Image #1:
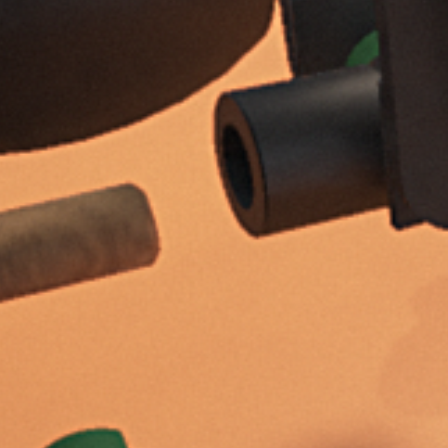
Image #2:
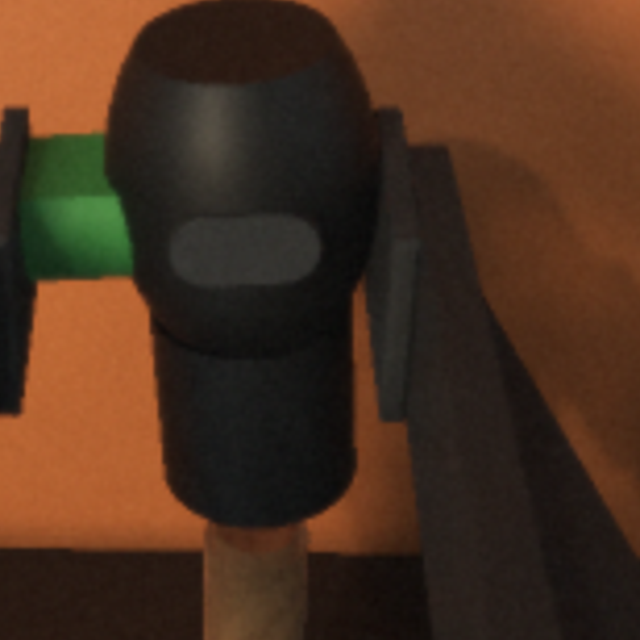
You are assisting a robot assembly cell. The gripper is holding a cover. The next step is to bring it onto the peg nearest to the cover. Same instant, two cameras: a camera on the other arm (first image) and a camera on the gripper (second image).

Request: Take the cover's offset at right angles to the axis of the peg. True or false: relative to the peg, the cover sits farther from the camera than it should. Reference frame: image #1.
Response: False
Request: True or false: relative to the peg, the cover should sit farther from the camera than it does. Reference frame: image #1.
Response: True
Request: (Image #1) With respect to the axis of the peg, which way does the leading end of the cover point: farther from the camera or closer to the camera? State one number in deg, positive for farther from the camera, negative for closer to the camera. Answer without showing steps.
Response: -5
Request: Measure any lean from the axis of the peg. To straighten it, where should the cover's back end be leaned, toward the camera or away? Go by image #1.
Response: It should be leaned toward the camera.
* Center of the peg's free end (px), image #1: (151, 221)
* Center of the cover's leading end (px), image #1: (237, 167)
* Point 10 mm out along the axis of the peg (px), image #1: (239, 201)
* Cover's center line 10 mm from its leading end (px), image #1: (322, 148)
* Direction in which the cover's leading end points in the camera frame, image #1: [-0.90, 0.29, -0.33]
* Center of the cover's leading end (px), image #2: (259, 466)
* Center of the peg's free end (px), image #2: (256, 524)
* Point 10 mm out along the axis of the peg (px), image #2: (259, 436)
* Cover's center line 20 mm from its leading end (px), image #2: (247, 260)
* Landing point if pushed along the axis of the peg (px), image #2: (256, 557)
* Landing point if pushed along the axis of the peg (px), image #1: (144, 188)
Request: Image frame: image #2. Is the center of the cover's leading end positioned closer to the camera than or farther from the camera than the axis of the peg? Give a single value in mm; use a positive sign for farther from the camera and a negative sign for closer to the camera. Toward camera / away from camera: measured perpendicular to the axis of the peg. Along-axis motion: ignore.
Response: -3.9
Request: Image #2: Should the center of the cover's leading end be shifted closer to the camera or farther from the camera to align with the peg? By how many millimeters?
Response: 3.9 mm farther
